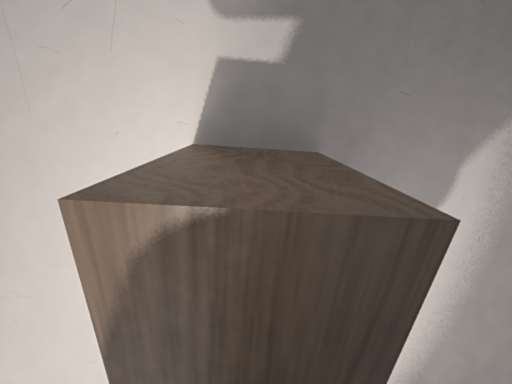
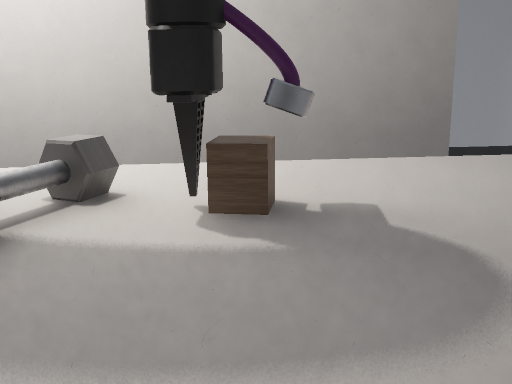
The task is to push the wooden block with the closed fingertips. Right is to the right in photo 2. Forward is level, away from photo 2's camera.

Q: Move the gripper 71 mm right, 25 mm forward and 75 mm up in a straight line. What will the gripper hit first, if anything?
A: The wooden block
